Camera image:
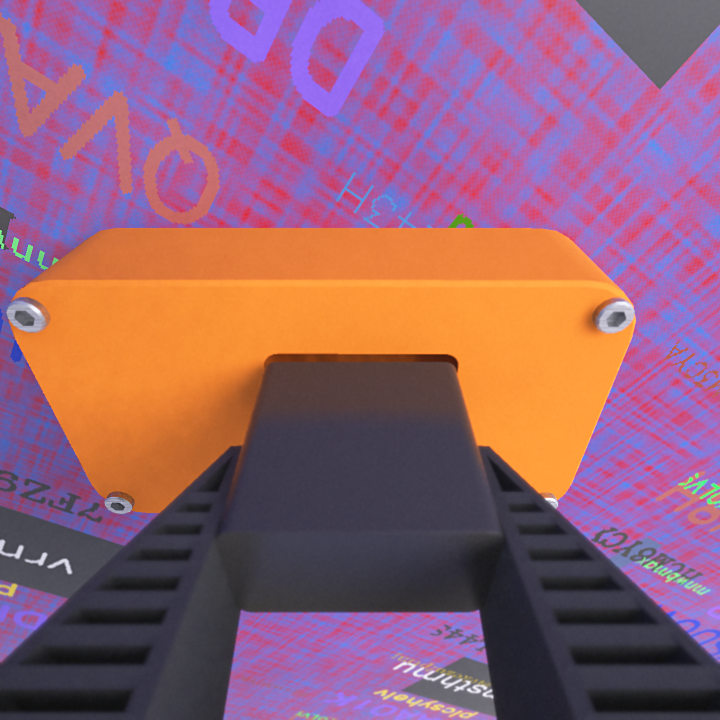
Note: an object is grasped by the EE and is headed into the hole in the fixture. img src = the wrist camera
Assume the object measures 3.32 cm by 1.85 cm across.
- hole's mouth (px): (361, 396)
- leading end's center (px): (360, 403)
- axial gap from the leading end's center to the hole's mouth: 1.4 mm
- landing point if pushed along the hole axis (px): (360, 397)
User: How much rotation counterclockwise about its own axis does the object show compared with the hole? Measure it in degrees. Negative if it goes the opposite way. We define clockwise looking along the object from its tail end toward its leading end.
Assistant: 0
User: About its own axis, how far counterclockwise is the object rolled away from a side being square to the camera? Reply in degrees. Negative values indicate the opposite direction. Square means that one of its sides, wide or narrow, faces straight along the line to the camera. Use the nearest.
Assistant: 0
